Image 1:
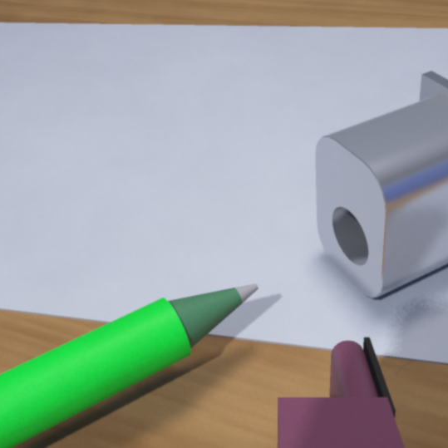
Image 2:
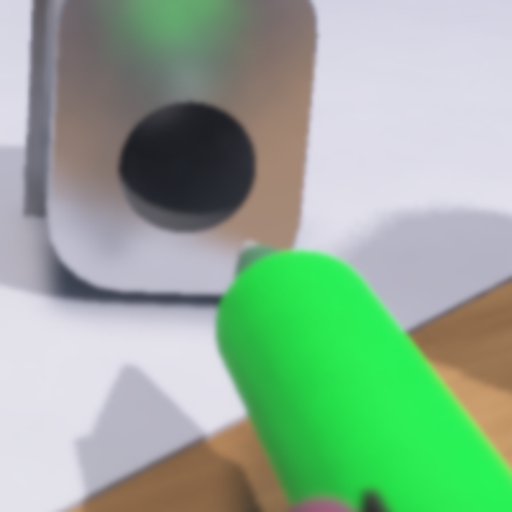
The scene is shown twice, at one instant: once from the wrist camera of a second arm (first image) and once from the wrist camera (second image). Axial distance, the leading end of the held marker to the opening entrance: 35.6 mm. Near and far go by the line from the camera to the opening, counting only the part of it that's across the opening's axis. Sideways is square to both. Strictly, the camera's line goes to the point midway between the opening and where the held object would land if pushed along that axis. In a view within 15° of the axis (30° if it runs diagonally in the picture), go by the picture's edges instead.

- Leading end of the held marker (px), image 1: (256, 286)
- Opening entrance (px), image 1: (349, 236)
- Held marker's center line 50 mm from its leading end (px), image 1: (97, 365)
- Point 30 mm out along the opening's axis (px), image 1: (267, 271)
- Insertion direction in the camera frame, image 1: [0.88, -0.35, 0.33]
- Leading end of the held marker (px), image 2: (247, 247)
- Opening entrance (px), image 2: (187, 168)
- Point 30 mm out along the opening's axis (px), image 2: (211, 232)
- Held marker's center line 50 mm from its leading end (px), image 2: (349, 415)
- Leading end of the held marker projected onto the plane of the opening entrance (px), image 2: (213, 169)
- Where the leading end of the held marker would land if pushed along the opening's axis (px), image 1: (356, 242)
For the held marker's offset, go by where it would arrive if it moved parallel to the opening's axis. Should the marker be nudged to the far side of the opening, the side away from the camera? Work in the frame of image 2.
No
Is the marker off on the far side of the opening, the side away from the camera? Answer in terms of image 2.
Yes
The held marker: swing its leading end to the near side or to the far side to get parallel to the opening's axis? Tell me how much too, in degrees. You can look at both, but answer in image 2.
Far side, 1.5°
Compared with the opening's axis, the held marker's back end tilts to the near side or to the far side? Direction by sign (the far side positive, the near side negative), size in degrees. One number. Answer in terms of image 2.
1.5
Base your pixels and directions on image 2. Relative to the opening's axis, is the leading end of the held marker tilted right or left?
Left
